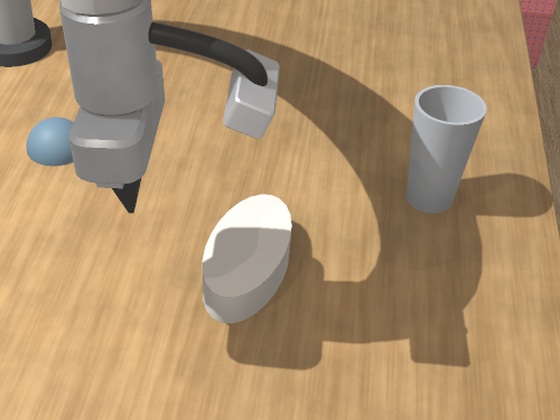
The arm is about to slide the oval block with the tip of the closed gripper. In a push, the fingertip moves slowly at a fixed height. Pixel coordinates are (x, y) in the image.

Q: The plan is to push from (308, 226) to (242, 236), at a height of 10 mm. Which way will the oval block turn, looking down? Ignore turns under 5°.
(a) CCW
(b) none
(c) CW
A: a
